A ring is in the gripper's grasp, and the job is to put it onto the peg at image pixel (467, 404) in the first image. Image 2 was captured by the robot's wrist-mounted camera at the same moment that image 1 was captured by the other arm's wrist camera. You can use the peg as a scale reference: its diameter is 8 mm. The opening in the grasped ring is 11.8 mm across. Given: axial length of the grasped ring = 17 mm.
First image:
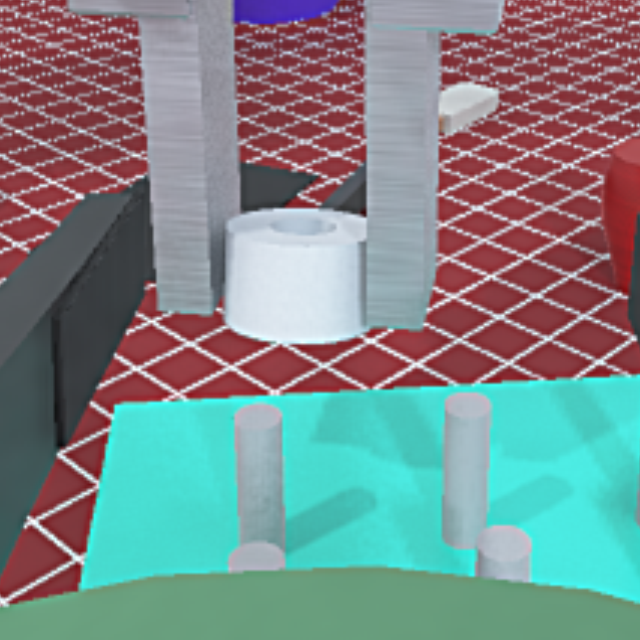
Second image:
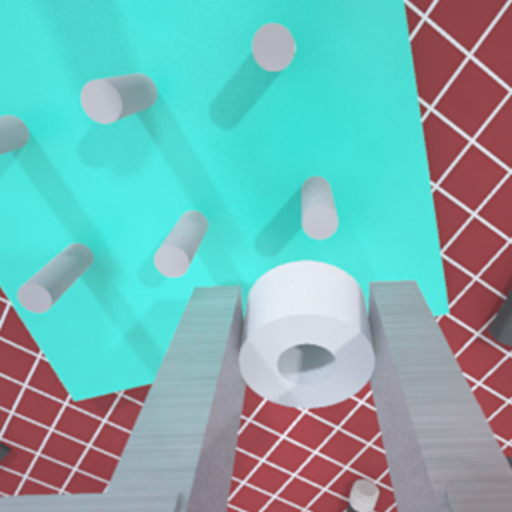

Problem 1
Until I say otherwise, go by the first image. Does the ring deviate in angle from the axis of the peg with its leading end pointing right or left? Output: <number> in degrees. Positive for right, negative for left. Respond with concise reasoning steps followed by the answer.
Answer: Leading end at (300, 319)
10 mm back along its center line: (302, 264)
If it were straight, that would be at (298, 268)
The difference has a component of 2.5 px right
At about 5.74 px/mm, that's 2.5 / 5.74 = 0.4 mm
Its tail end leans asin(0.4 / 10) = 2° that way, so its leading end points left
Answer: -2
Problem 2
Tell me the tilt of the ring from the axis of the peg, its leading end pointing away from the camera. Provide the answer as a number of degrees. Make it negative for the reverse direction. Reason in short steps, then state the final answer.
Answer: Leading end at (300, 319)
10 mm back along its center line: (302, 264)
If it were straight, that would be at (298, 268)
The difference has a component of 5.2 px away from the camera
At about 2.68 px/mm, that's 5.2 / 2.68 = 1.9 mm
Its tail end leans asin(1.9 / 10) = 11° that way, so its leading end points toward the camera
Answer: -11
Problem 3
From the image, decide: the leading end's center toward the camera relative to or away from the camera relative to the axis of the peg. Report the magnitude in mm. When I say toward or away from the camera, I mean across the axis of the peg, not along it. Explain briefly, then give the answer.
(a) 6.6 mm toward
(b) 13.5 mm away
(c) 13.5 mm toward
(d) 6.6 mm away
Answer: The first image: leading end at (300, 319), peg at (467, 404)
The second image: leading end at (306, 309), peg at (171, 261)
Let g be the gap along the axis, d the offset away from the first image's camera, and s the offset to the right in the first image
s ≈ -29.1 mm
In the first image it looks 13.6 mm out along the axis: 0.84 g + 0.55 d + 0.04 s = 13.6
In the second image it looks 30.1 mm across the axis (right is positive): 0.7 d - 0.71 s = 30.1
Solving: g = 8.7 mm, d = 13.5 mm
Answer: b
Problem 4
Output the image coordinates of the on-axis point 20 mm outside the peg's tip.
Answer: (470, 300)
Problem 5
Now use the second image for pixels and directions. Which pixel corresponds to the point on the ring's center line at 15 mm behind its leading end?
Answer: (306, 358)
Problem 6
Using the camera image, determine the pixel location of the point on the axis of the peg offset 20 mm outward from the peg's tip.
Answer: (148, 302)
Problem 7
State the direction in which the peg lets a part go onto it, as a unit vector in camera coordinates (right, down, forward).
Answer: [-0.01, -0.48, 0.88]
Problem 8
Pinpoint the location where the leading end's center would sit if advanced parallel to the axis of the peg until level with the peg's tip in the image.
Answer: (305, 291)
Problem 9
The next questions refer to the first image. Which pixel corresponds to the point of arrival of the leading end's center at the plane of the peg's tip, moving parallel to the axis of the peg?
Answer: (301, 364)
